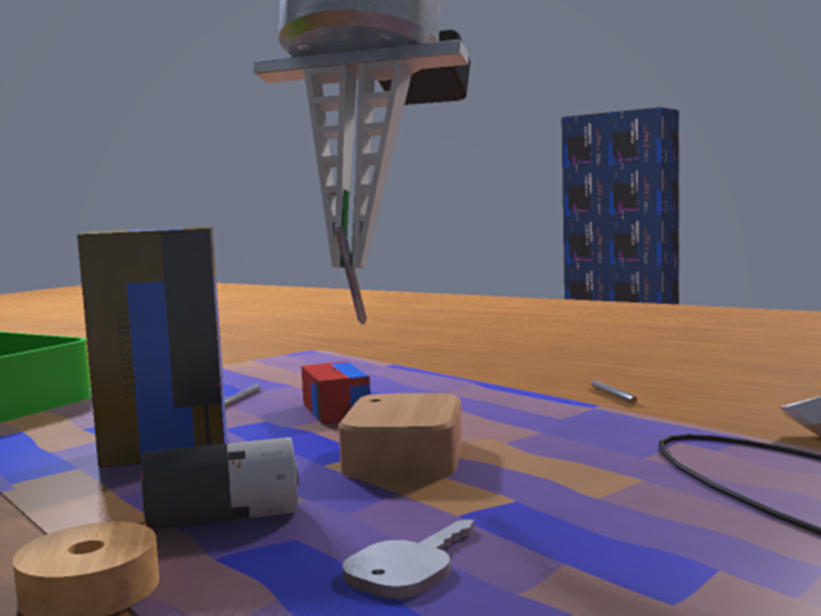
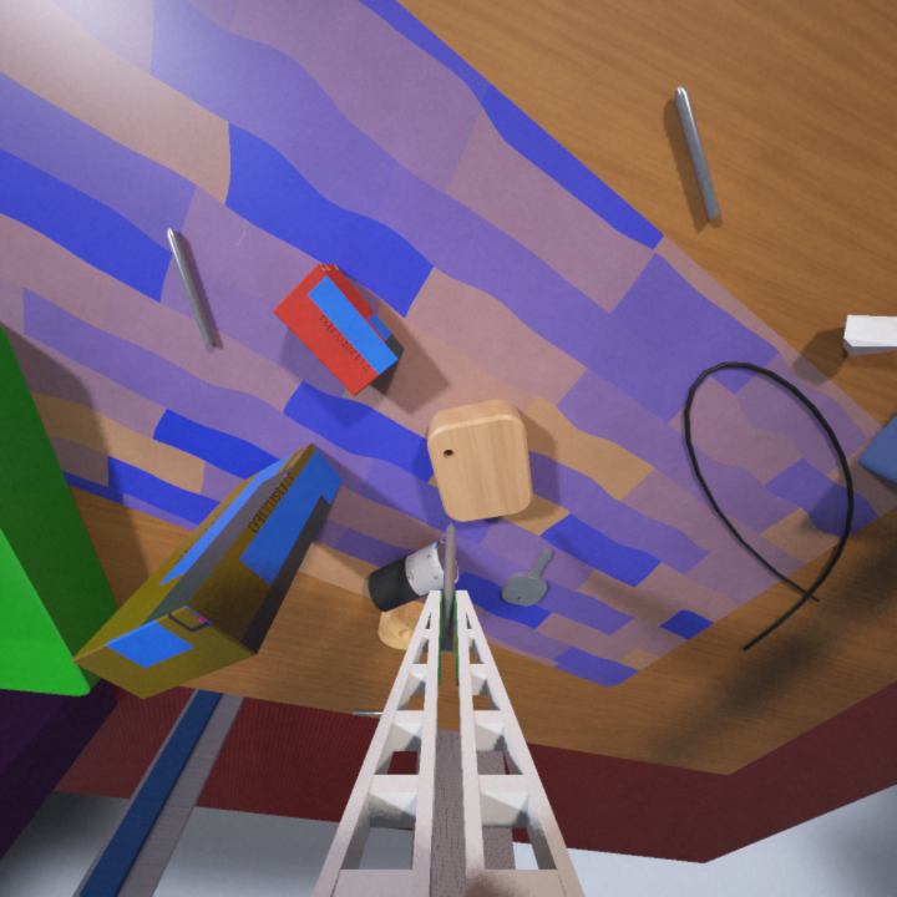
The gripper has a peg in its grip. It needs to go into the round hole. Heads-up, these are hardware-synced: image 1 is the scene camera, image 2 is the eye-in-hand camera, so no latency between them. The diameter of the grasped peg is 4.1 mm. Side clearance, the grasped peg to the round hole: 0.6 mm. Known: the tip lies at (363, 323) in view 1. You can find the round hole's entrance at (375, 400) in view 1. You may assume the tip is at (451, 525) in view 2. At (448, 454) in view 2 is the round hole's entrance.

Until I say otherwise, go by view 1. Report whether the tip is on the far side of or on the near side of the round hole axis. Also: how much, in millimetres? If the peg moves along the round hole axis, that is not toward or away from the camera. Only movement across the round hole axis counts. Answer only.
near side, 11 mm
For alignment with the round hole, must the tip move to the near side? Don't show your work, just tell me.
no
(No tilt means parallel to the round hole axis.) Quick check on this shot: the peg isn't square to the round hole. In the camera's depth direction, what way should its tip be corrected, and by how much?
Toward the camera, 19.2°
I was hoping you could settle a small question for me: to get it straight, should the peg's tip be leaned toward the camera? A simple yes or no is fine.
Yes
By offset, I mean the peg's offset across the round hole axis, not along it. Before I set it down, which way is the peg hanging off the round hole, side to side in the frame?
Left
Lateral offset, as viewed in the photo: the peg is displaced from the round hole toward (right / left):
Left
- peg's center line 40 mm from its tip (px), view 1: (341, 236)
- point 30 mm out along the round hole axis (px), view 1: (372, 332)
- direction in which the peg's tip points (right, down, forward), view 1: [0.19, 0.87, 0.45]
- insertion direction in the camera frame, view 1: [0.04, 0.99, 0.13]
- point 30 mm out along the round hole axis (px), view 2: (448, 492)
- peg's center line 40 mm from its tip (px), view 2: (447, 639)
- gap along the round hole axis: 36 mm
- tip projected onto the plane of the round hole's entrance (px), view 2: (450, 475)
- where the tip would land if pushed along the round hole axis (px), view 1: (367, 407)
